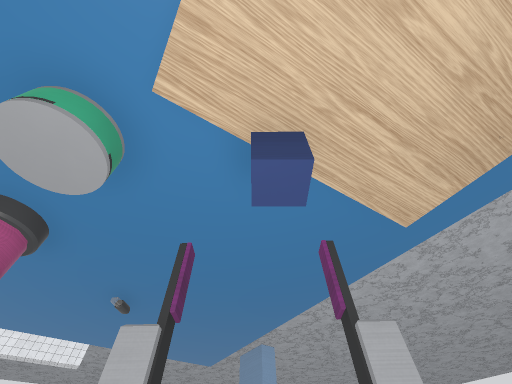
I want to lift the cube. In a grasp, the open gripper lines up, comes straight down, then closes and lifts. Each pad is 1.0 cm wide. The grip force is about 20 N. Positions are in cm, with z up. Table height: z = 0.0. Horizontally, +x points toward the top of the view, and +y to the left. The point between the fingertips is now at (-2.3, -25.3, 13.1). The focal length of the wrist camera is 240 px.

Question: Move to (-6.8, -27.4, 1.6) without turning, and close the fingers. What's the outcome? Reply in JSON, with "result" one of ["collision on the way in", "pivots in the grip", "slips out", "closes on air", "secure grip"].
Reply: {"result": "secure grip"}

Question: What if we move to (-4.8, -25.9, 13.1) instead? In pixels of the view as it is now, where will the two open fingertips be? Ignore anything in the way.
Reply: (212, 276) and (322, 274)

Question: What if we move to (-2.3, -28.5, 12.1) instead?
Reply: (257, 232) and (375, 230)

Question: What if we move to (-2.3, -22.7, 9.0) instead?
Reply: (164, 195) and (263, 193)

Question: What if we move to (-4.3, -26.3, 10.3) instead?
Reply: (222, 232) and (320, 230)

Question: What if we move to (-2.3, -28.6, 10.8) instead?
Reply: (258, 214) and (367, 212)

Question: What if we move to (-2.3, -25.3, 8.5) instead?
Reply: (207, 190) and (304, 188)

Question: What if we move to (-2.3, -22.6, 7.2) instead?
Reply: (170, 178) and (261, 177)

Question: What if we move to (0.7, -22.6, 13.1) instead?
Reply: (115, 204) and (265, 201)
